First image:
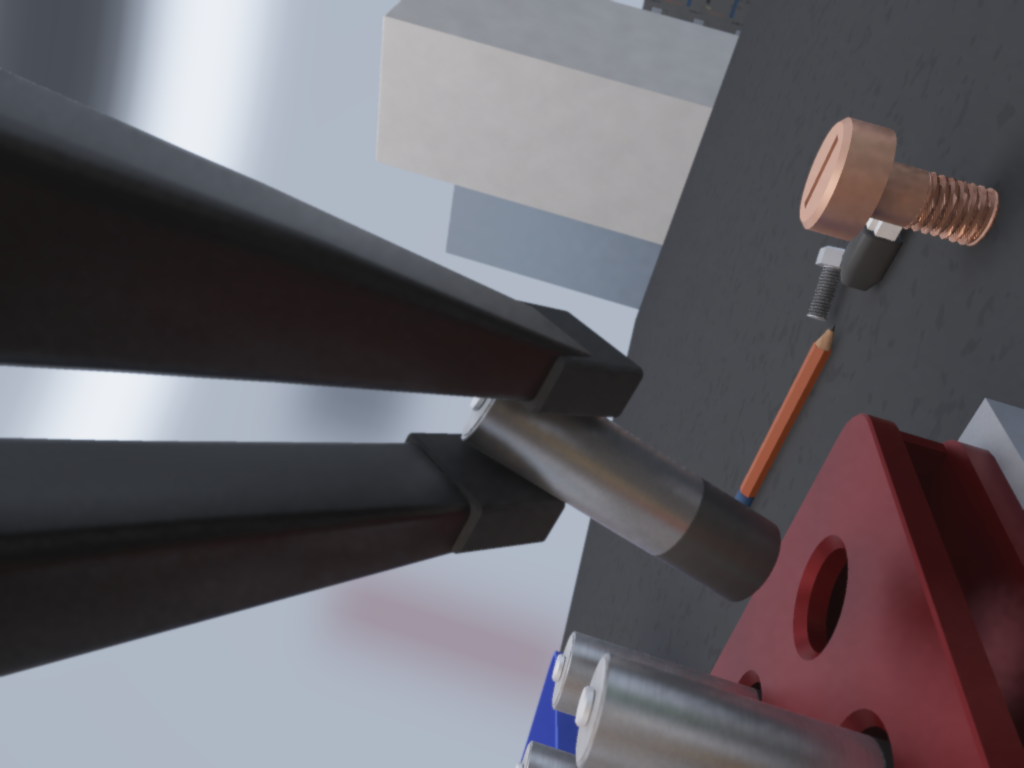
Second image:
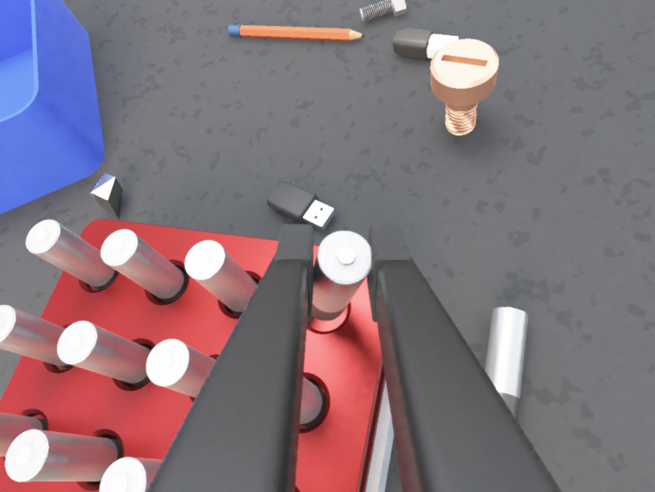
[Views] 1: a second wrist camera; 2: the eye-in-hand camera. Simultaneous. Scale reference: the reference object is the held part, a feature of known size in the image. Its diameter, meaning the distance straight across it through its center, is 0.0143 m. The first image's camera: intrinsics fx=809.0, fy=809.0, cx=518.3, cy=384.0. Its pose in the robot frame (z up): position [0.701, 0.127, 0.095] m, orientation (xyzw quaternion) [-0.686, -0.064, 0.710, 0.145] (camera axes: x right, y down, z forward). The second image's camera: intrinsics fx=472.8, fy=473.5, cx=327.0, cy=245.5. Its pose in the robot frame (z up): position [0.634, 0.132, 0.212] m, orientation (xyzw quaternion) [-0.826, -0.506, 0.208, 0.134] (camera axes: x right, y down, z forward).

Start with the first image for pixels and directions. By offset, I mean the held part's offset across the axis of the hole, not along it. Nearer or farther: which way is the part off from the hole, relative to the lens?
Nearer
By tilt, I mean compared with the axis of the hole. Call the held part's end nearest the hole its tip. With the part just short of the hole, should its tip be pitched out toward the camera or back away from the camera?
Out toward the camera
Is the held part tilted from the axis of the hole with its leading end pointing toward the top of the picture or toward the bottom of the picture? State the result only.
Down
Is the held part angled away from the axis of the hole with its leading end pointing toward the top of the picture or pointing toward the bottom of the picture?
Down
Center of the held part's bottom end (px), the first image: (751, 562)
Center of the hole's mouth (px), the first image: (819, 596)
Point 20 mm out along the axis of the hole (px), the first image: (699, 559)
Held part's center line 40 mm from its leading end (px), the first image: (541, 432)
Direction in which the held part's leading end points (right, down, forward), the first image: [0.84, 0.52, 0.16]
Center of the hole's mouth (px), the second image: (324, 307)
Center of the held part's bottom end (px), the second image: (325, 301)
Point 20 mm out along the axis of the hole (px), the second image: (311, 289)
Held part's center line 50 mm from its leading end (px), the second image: (345, 256)
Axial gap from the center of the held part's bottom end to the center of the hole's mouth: 12.7 mm
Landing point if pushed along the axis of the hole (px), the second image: (332, 312)
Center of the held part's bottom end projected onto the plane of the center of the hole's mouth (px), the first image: (829, 586)
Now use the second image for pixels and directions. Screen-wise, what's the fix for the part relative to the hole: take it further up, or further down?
Take it further up on the screen.
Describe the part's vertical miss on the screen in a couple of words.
Too far down
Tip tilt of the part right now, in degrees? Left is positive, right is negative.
+18°
